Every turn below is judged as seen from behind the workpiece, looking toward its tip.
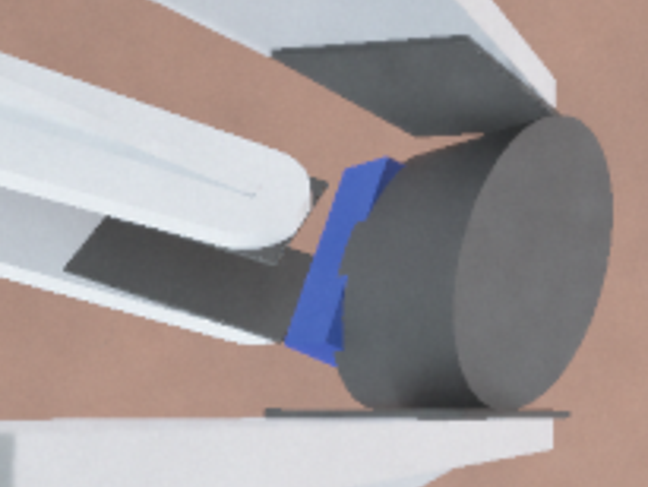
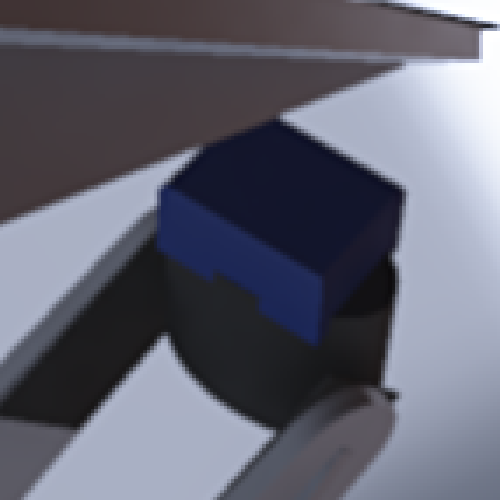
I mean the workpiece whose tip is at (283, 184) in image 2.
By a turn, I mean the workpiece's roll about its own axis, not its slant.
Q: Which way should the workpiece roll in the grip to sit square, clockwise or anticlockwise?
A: Anticlockwise
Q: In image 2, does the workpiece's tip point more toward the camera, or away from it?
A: Toward
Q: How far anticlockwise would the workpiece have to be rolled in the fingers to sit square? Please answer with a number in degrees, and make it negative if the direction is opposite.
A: 20
